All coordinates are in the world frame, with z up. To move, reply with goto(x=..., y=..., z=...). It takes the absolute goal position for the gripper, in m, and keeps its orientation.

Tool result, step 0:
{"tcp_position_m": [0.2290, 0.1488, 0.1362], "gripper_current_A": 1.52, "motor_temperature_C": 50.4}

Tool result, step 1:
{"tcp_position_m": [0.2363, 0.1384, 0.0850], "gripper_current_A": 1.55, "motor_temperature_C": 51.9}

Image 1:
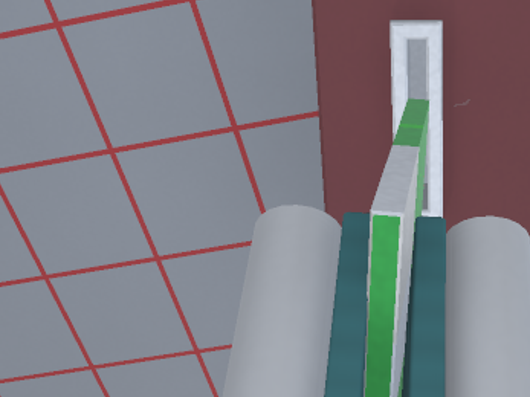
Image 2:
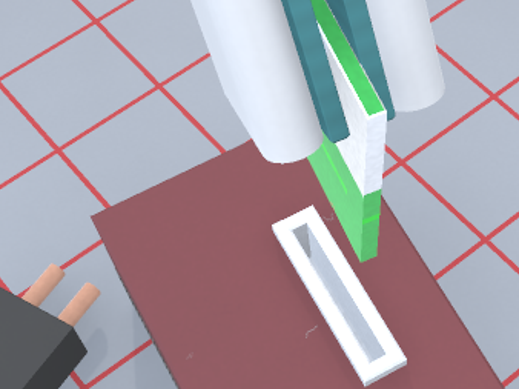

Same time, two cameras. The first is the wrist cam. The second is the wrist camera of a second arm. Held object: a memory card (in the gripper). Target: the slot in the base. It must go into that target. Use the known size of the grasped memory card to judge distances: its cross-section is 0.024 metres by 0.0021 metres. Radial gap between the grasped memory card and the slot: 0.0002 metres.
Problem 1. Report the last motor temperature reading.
51.9 C
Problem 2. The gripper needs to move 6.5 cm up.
goto(x=0.2363, y=0.1384, z=0.1500)
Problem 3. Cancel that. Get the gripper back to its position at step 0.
goto(x=0.2290, y=0.1488, z=0.1362)
